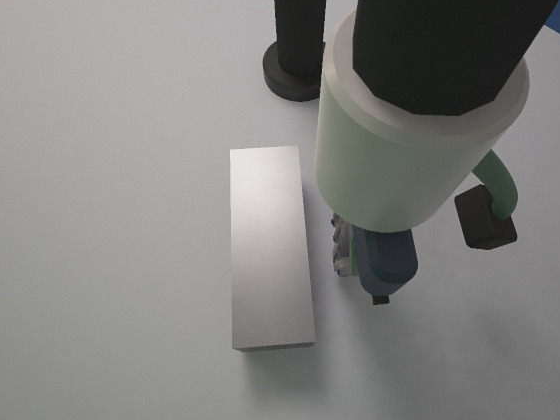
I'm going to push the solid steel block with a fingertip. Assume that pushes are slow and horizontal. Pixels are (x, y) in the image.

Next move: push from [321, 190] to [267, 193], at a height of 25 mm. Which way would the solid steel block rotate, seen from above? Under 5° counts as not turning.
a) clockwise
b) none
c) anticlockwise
c
